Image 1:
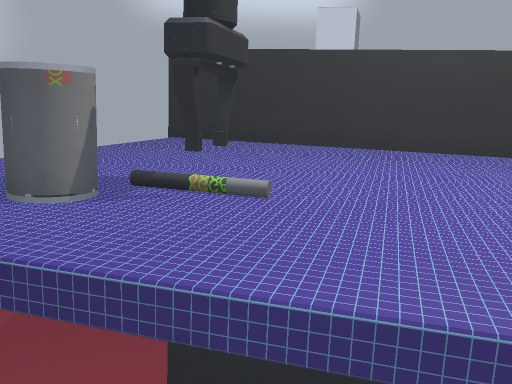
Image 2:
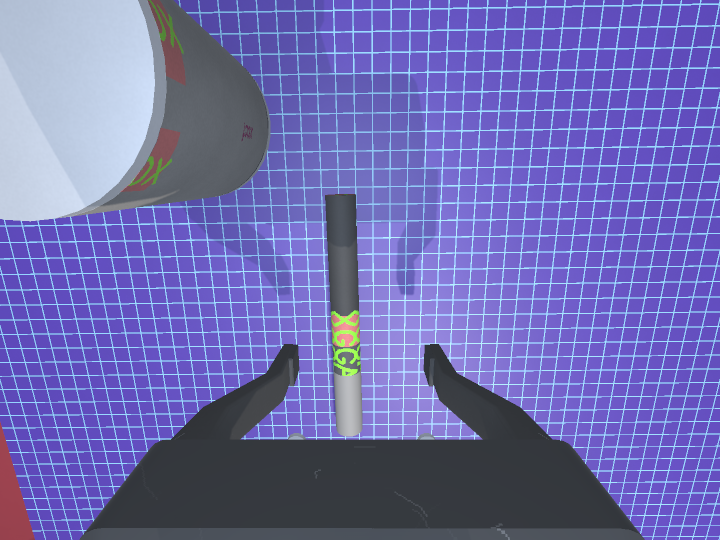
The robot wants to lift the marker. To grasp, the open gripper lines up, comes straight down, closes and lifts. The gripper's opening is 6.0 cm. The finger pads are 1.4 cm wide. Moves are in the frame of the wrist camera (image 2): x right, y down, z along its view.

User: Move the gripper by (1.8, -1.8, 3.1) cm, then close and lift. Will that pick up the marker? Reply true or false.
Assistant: false

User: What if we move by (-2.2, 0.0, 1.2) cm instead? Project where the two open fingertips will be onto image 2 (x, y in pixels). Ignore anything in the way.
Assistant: (259, 351) and (376, 351)

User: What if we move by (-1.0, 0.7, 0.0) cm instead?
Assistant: (278, 371) and (403, 371)

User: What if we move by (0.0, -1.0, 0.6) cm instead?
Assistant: (300, 333) and (421, 333)

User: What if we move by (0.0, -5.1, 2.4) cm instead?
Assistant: (306, 253) and (416, 253)

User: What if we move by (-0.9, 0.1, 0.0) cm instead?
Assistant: (280, 359) and (405, 359)

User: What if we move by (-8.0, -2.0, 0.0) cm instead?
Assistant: (131, 315) and (256, 315)
